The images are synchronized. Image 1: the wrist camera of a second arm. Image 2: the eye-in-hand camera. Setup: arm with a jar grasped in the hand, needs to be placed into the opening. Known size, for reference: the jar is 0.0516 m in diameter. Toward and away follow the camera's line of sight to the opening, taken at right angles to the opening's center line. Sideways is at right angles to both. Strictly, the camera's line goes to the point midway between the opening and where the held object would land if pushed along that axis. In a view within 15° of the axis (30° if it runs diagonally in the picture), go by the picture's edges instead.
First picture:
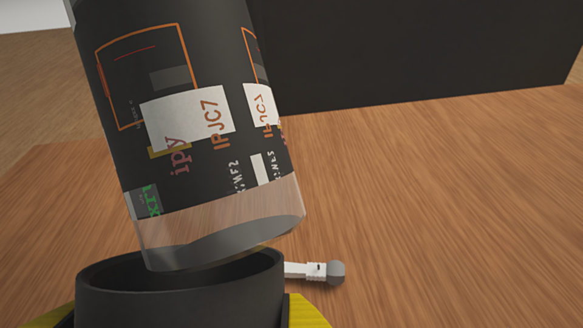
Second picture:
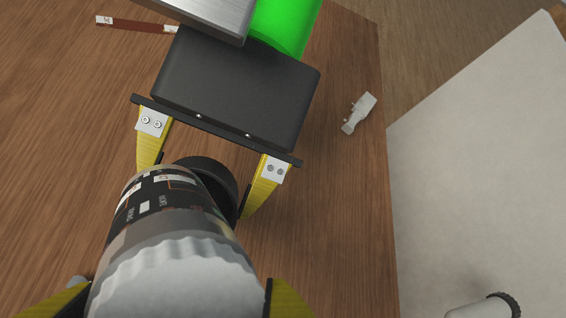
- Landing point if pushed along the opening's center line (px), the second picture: (168, 199)
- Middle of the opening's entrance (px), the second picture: (189, 214)
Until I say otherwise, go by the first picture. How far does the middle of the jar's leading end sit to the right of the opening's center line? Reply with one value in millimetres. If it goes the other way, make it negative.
13.5
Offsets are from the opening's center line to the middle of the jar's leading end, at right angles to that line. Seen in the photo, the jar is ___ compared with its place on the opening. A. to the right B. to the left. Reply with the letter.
A
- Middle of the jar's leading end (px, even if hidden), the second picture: (165, 203)
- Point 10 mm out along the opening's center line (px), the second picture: (186, 219)
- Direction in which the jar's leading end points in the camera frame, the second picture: [-0.40, -0.18, 0.90]
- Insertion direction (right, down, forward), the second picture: [-0.13, -0.19, 0.97]
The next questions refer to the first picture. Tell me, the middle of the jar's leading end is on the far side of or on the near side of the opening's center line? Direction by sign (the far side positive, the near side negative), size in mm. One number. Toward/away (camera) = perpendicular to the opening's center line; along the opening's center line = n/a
-9.4
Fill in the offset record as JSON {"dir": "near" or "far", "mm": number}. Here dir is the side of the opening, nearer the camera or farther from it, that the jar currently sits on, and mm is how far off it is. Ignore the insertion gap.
{"dir": "near", "mm": 9.4}
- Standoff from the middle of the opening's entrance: 7.6 mm
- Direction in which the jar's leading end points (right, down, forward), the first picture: [0.28, 0.96, 0.04]
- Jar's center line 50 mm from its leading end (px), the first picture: (187, 91)
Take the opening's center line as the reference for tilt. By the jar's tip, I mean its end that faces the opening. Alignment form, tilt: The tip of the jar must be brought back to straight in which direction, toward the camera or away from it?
The tip must be brought back 2.1° toward the camera.
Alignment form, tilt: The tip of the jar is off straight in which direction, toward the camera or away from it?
The tip is off straight by 2.1° away from the camera.
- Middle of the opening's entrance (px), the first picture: (190, 260)
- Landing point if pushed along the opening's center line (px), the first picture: (232, 263)
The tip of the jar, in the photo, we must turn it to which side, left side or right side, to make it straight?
left
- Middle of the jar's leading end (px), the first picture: (231, 239)
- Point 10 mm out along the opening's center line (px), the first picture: (190, 230)
